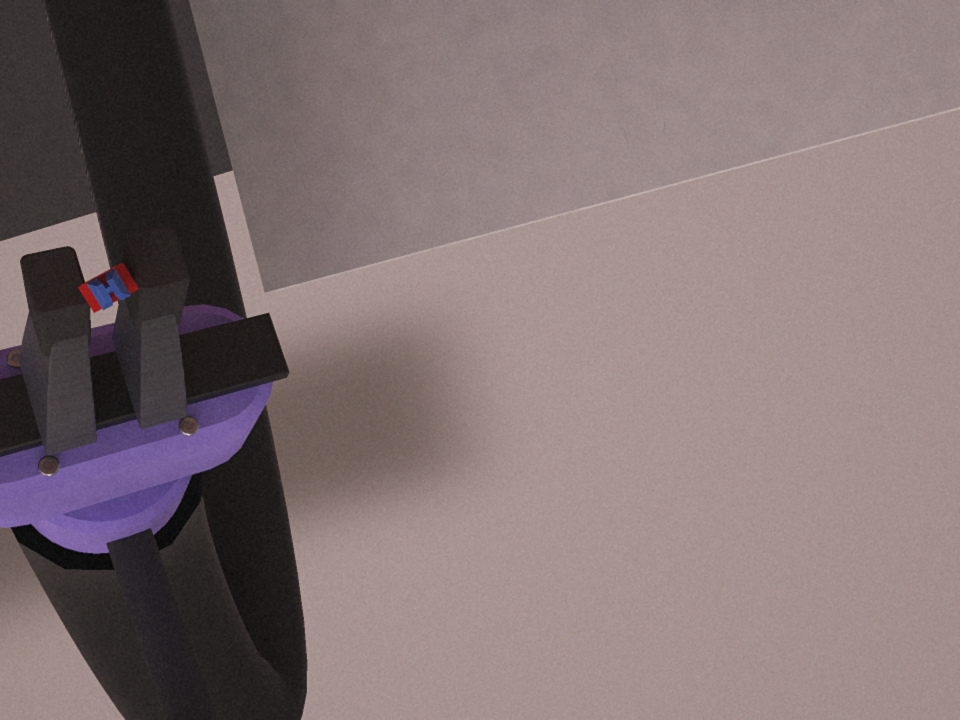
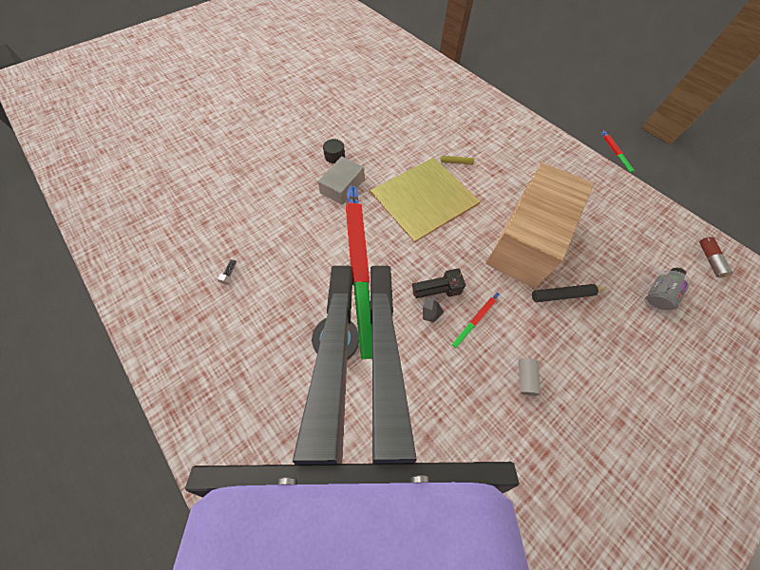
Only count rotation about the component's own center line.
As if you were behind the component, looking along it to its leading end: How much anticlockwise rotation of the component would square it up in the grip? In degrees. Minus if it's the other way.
16
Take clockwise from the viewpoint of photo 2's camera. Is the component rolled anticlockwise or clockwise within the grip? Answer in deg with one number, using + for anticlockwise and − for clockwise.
-16
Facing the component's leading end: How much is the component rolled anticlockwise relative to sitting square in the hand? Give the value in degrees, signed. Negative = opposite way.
16
